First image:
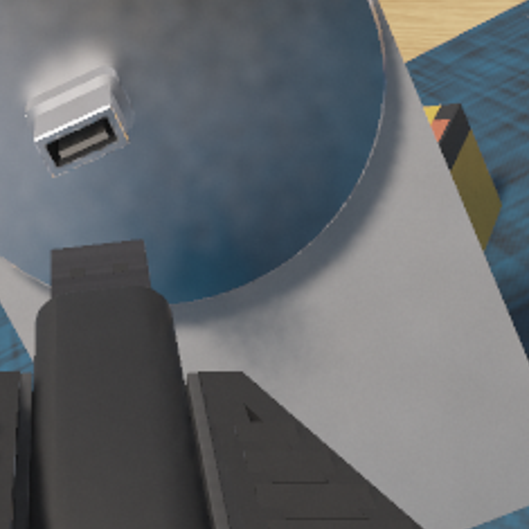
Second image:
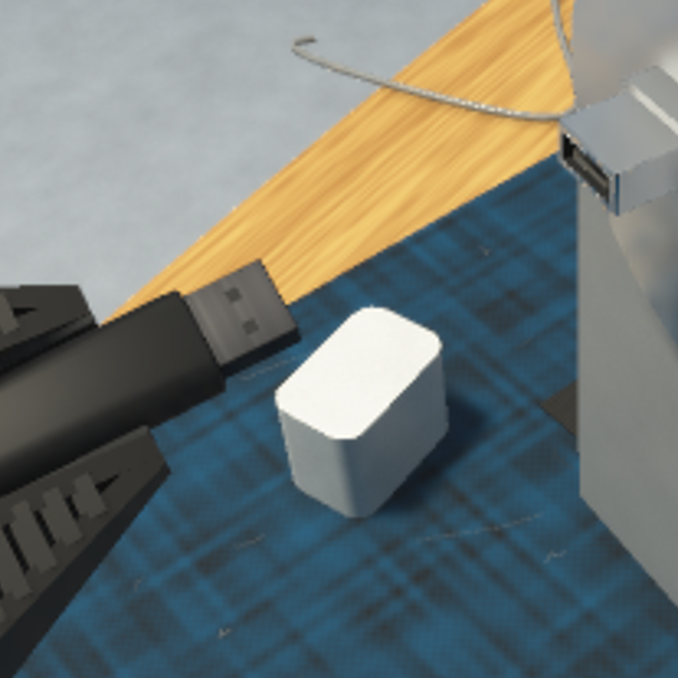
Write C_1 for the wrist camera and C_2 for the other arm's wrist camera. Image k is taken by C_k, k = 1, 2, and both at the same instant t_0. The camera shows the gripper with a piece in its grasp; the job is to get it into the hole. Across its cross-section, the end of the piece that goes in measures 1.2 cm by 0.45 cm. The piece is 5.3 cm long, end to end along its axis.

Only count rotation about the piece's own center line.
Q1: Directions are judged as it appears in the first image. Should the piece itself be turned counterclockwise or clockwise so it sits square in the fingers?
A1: Clockwise

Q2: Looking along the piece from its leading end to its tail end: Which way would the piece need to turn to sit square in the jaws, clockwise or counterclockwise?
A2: Counterclockwise

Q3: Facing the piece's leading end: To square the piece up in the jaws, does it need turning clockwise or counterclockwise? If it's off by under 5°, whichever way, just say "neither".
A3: Counterclockwise
